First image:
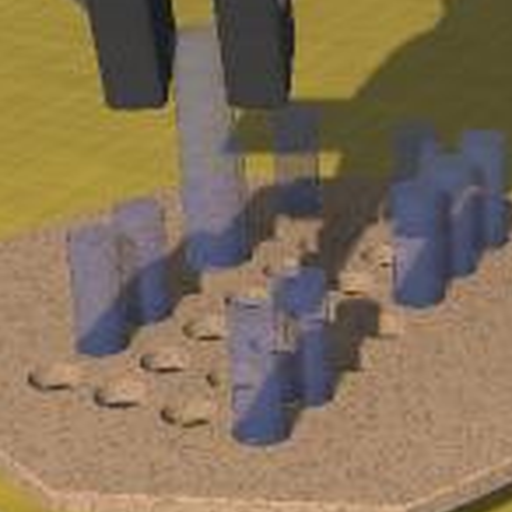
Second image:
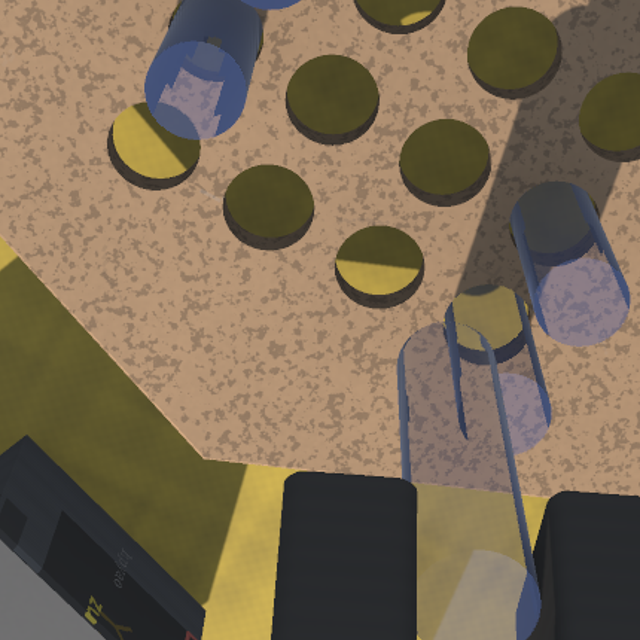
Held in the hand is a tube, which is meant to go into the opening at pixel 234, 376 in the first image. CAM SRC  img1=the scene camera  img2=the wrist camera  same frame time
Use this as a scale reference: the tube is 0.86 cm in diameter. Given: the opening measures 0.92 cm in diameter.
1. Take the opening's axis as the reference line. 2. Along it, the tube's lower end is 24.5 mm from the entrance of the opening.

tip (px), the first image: (215, 262)
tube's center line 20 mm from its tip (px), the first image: (206, 137)
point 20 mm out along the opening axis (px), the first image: (227, 262)
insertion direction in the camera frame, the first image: [0.06, 0.93, 0.37]
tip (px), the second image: (445, 362)
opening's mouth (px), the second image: (445, 163)
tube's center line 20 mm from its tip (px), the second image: (459, 479)
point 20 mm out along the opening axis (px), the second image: (458, 235)
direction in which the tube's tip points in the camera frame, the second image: [-0.01, -0.36, 0.93]
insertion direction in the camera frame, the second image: [-0.01, -0.36, 0.93]
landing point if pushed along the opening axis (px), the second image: (432, 257)
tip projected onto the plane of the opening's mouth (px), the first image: (225, 407)
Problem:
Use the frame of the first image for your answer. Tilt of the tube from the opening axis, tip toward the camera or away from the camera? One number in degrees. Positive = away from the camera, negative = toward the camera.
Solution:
0
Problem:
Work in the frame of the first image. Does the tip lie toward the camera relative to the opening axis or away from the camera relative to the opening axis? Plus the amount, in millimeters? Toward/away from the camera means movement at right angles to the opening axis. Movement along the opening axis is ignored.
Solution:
10.0 mm toward
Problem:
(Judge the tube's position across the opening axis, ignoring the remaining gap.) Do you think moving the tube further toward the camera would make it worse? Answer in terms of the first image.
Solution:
Yes
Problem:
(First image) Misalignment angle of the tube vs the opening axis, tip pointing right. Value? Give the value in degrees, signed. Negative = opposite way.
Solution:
0
